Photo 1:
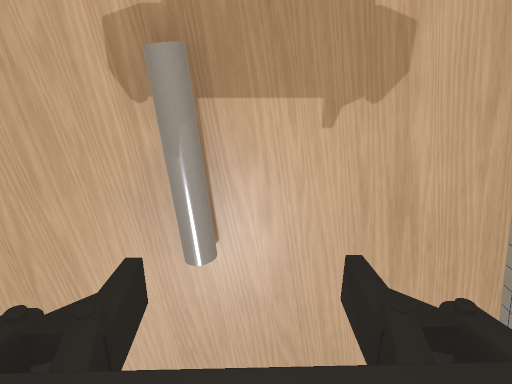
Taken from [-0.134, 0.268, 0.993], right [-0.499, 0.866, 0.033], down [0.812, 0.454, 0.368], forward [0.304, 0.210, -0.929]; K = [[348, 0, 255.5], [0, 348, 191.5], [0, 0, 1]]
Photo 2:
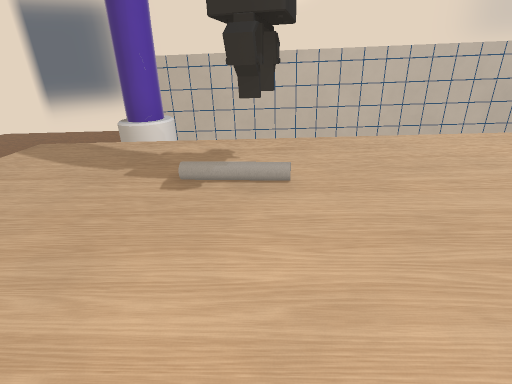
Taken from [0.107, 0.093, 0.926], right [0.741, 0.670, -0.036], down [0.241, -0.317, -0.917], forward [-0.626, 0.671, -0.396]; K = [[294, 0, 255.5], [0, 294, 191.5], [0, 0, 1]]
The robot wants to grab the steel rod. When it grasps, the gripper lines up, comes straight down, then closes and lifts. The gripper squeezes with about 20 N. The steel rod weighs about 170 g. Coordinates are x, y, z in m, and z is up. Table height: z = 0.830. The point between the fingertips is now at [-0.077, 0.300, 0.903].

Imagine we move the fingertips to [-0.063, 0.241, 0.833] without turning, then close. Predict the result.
A finger hits the steel rod on the way in.

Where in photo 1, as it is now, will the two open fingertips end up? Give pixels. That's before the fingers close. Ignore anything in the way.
[55, 163] and [186, 163]

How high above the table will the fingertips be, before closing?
0.003 m

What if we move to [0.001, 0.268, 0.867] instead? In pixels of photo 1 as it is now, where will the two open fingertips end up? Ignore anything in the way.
[30, 331] and [166, 329]

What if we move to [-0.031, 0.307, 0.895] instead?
[120, 366] and [283, 362]

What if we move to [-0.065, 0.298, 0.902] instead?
[124, 304] and [315, 301]

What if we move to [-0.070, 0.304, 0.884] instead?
[161, 269] and [327, 267]
